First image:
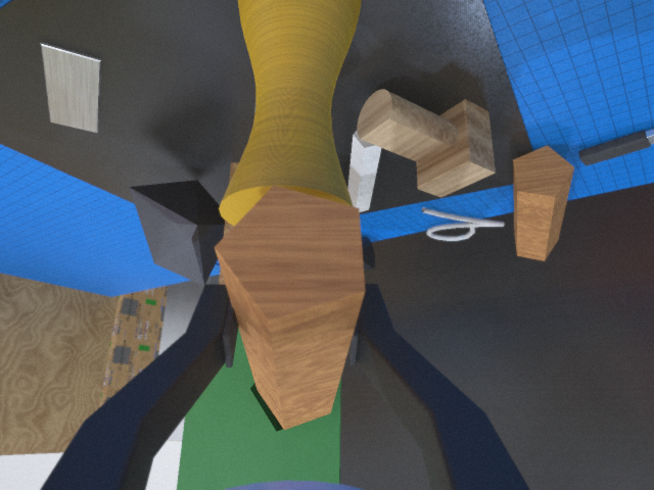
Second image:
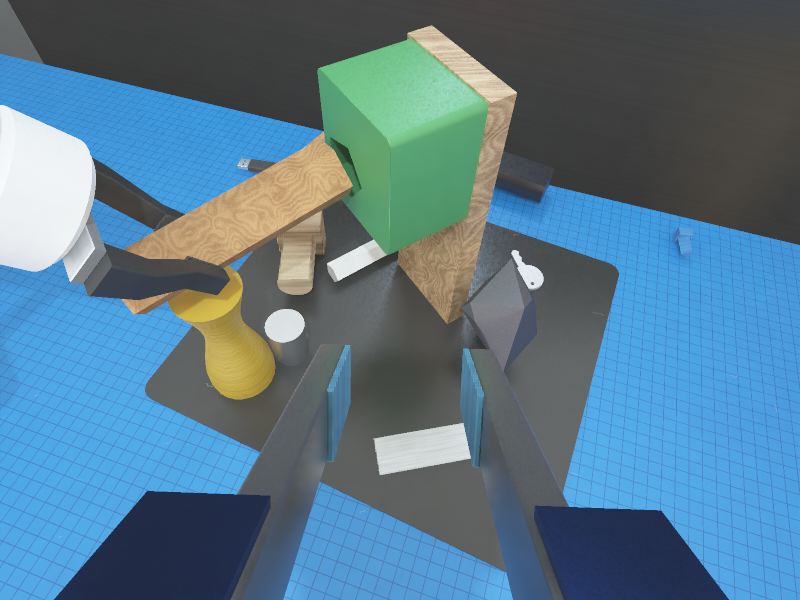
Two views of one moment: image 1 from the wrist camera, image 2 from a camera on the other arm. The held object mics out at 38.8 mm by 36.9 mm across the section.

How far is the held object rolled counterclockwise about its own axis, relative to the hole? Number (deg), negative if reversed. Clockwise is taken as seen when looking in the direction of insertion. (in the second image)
2
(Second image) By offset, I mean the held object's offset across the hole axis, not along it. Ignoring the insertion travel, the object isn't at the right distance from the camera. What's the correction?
Bring it closer to the camera.
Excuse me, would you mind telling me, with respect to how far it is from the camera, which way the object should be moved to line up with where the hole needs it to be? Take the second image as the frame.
Nearer the camera
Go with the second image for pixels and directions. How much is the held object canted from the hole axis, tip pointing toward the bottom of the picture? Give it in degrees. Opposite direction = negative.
-8
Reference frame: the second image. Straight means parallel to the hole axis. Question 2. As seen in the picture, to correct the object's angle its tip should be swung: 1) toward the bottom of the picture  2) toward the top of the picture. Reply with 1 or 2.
1
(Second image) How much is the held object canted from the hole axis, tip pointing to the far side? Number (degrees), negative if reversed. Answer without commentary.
-7
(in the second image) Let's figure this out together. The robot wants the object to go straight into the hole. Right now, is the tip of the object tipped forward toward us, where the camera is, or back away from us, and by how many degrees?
Forward toward us, 7 degrees.
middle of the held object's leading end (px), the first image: [297, 389]
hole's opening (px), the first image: [291, 389]
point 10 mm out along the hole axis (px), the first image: [291, 388]
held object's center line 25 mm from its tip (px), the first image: [297, 376]
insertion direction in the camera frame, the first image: [-0.06, 0.35, 0.94]
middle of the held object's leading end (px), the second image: [337, 167]
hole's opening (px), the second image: [344, 168]
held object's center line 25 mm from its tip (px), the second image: [302, 187]
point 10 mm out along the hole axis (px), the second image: [330, 173]
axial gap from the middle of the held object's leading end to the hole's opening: 3.7 mm
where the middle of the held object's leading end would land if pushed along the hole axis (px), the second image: [342, 165]
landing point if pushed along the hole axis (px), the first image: [297, 389]
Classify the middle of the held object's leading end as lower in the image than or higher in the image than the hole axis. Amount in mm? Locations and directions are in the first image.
0.0 mm
